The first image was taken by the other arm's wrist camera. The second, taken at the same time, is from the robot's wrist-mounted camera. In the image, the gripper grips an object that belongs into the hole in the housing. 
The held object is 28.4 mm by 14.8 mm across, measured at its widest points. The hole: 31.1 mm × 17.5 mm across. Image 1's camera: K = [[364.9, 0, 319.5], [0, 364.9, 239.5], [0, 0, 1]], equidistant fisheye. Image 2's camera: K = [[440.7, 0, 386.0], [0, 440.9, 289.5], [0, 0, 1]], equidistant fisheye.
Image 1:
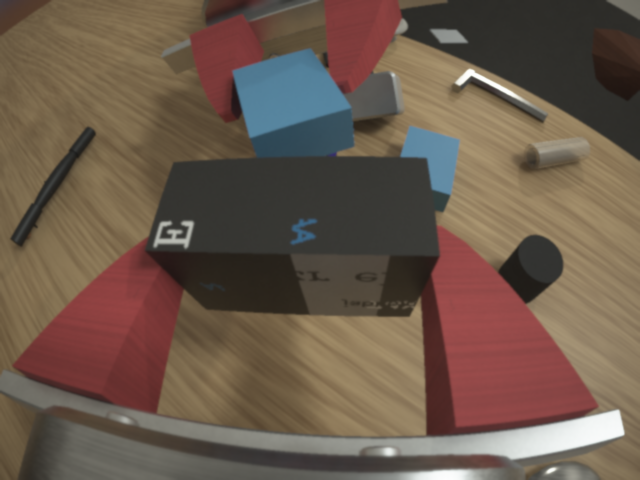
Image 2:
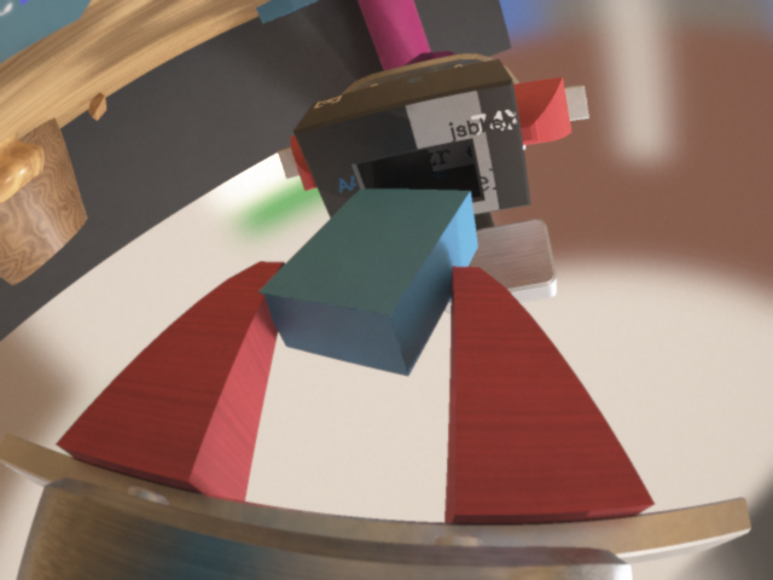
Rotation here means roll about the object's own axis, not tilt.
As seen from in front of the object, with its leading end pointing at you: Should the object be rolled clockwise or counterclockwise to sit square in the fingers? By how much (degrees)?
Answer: counterclockwise, 12°

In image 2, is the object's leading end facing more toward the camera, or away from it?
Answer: away

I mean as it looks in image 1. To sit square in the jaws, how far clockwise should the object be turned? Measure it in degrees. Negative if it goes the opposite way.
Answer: -12

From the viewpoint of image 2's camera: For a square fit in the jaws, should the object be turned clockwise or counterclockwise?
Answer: clockwise

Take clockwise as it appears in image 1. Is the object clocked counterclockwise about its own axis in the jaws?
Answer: no
